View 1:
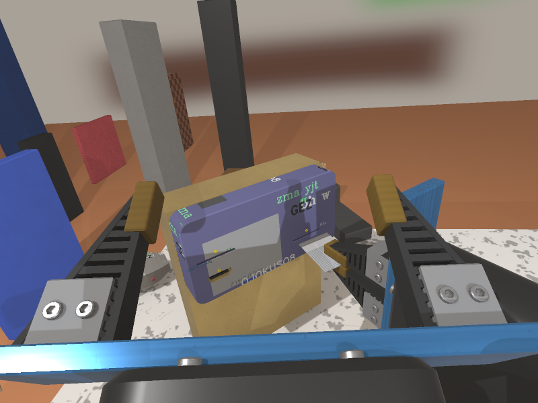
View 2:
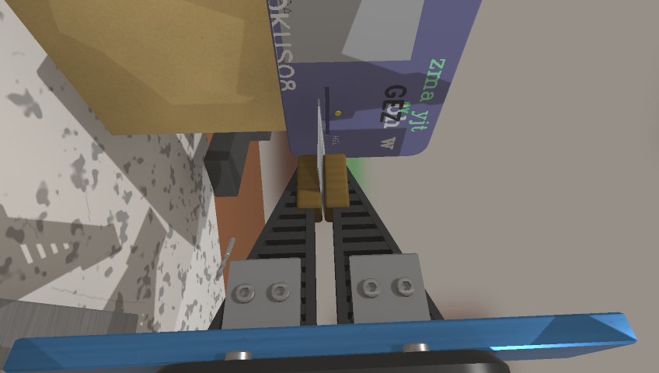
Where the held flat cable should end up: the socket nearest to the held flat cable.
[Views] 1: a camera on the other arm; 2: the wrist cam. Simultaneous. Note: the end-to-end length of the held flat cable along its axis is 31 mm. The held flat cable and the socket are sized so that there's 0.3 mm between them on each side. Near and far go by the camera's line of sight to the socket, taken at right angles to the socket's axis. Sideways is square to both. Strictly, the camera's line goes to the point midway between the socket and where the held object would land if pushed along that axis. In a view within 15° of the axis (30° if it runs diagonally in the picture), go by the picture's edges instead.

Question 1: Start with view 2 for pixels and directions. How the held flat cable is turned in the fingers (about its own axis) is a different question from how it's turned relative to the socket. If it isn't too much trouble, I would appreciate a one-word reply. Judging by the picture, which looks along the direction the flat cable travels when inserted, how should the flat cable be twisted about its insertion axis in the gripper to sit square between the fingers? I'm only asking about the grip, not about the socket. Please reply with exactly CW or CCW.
CW

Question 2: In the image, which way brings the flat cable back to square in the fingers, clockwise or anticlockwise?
clockwise

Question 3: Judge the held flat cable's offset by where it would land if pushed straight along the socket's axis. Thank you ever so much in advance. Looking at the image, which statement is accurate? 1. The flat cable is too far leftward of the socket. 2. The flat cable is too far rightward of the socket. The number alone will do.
1

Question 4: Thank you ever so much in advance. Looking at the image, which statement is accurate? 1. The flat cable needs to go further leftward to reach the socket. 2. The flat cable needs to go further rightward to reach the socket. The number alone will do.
2

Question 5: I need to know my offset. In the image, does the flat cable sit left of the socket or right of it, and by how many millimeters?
Left of it, 2.0 mm

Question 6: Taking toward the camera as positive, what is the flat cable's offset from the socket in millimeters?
-2.3 mm

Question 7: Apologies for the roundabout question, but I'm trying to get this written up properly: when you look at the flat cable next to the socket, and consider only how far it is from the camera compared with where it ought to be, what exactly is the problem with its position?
It's too far from the camera

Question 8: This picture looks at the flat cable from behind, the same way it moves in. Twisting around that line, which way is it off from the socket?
Counterclockwise.

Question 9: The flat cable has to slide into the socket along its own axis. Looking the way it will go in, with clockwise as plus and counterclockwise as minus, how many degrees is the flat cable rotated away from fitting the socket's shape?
-4°

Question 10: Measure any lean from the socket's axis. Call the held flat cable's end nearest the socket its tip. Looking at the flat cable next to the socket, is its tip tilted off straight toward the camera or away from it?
Its tip is tilted off away from the camera.
